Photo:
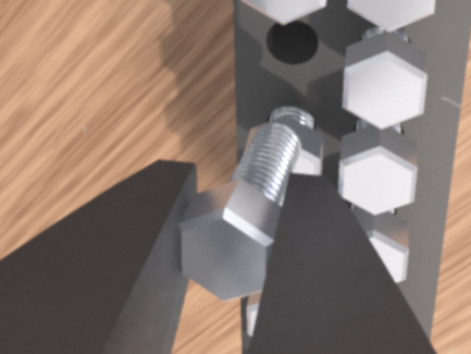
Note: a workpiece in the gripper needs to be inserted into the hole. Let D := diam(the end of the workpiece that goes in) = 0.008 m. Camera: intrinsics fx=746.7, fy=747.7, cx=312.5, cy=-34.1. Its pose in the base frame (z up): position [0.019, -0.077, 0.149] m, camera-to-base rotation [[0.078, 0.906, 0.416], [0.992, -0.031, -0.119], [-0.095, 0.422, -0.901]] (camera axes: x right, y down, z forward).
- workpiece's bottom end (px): (277, 143)
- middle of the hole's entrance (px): (292, 42)
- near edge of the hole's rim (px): (297, 19)
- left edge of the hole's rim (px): (266, 36)
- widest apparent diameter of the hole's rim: 53 px
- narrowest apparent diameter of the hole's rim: 45 px
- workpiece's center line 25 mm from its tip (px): (229, 246)
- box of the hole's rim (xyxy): [266, 18, 318, 64]
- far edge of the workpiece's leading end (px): (272, 163)
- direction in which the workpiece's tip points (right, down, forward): [0.20, -0.30, 0.93]
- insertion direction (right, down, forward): [0.10, -0.42, 0.90]
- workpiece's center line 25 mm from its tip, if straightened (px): (250, 267)
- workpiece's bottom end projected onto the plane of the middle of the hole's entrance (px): (288, 92)
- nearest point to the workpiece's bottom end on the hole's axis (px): (280, 90)
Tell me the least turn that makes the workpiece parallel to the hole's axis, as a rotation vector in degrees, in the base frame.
[-6, 7, 0]
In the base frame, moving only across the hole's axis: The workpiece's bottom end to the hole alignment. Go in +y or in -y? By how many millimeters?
+y, 1.5 mm
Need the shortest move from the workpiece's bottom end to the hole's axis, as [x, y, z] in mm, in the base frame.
[-10.1, 1.5, 0.0]
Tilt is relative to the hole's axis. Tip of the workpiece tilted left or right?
Right
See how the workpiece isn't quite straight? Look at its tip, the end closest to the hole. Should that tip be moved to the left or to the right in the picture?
Left
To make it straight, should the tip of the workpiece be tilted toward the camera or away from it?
The tip should be tilted 6° toward the camera.
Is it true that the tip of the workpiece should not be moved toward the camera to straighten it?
No
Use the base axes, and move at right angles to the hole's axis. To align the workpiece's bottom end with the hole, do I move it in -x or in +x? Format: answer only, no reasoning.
-x
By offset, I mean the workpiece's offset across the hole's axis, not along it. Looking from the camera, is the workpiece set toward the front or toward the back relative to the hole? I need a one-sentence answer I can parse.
It is set toward the back.
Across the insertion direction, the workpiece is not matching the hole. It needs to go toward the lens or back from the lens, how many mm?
Toward the lens, 10.2 mm.
